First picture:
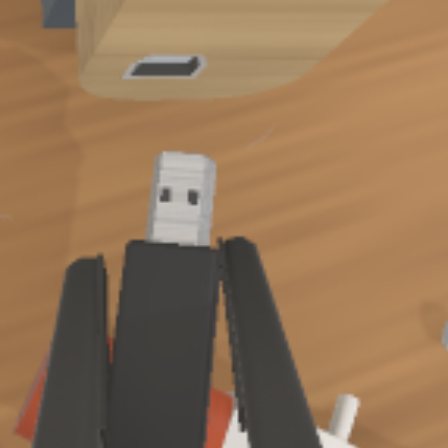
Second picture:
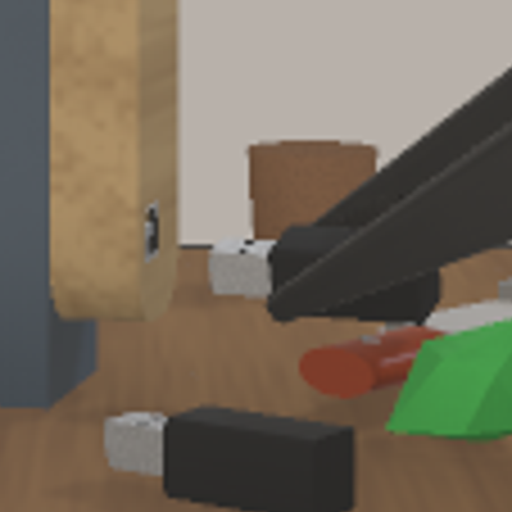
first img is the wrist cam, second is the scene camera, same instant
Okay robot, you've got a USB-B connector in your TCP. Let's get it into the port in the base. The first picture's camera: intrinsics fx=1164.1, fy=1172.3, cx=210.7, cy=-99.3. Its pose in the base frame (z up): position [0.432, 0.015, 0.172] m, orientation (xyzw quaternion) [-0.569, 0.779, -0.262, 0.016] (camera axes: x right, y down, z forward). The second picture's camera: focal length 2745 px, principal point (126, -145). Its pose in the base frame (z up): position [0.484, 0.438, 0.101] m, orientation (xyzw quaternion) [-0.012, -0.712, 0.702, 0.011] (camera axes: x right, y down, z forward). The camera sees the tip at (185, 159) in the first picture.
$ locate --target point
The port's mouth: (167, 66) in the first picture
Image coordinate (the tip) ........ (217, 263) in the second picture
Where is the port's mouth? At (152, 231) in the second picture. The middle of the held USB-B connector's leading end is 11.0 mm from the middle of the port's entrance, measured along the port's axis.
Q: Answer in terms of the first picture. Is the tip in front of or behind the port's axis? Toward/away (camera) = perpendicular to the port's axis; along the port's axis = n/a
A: Behind
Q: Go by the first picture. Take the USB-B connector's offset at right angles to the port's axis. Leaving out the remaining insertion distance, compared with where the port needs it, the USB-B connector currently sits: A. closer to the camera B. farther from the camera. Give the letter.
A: B
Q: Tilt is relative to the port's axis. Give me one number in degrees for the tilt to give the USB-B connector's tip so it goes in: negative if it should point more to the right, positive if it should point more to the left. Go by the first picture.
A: +11°
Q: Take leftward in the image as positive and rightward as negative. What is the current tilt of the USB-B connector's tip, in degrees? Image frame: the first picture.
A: -11°
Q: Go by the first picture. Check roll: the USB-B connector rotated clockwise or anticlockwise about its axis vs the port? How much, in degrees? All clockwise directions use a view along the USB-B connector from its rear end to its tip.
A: Anticlockwise, 17°
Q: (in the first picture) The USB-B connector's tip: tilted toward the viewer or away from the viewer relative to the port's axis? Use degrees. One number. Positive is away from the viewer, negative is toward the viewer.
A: +3
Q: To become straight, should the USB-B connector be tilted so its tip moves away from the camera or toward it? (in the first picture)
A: It should be tilted so its tip moves toward the camera.
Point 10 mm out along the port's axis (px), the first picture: (174, 142)
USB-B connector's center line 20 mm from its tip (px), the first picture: (168, 318)
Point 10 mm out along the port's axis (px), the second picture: (208, 233)
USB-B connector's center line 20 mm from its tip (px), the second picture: (325, 271)
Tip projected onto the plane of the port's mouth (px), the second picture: (156, 261)
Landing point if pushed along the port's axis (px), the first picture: (178, 79)
